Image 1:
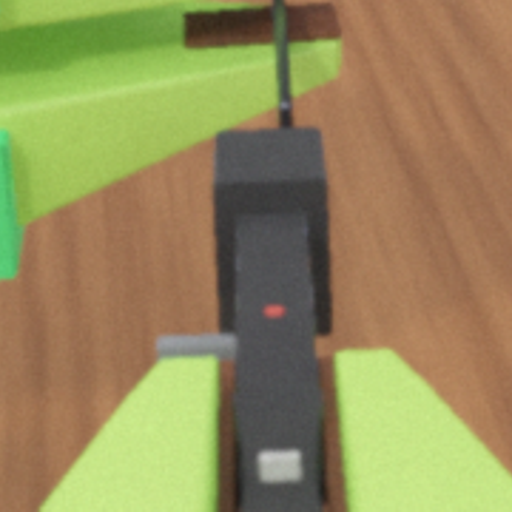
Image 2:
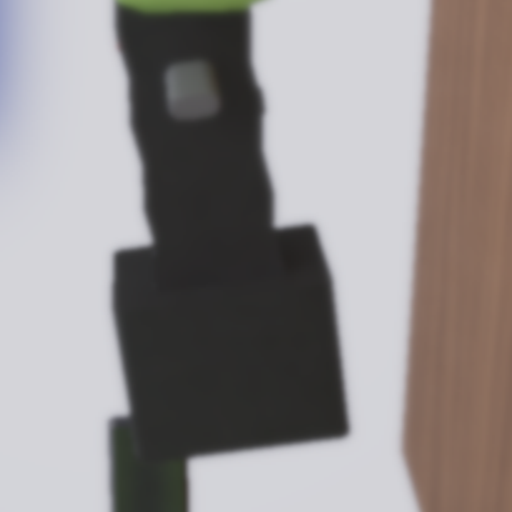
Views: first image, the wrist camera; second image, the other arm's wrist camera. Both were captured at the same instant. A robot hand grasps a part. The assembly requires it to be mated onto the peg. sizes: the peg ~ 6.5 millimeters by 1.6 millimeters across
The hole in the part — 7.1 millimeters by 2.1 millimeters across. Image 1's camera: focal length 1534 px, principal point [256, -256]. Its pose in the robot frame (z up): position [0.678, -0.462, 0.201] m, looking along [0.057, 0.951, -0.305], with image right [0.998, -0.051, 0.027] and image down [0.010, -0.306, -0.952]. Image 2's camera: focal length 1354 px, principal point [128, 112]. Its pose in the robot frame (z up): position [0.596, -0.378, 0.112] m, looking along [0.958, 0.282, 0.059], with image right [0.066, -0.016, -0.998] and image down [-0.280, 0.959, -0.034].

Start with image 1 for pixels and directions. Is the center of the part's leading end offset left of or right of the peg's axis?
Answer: Left
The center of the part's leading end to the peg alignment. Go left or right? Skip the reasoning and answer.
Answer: Right
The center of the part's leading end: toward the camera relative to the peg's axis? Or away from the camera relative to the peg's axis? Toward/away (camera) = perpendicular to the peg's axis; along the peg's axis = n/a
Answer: Away
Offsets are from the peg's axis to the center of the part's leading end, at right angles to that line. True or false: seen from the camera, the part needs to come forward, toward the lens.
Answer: True
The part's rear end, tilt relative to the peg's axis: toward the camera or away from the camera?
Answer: Toward
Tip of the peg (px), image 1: [286, 133]
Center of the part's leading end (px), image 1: [270, 200]
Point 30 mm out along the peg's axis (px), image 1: [298, 318]
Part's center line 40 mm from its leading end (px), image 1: [279, 429]
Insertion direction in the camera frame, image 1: [-0.01, -0.27, 0.96]
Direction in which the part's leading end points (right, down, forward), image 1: [-0.01, -0.15, 0.99]
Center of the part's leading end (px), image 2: [239, 415]
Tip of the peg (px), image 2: [147, 416]
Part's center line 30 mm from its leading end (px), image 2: [186, 44]
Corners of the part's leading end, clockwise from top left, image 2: [136, 392], [332, 366], [353, 440], [137, 468]
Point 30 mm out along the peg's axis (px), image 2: [139, 50]
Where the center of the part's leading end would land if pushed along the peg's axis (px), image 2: [239, 427]
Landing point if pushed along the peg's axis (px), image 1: [270, 194]
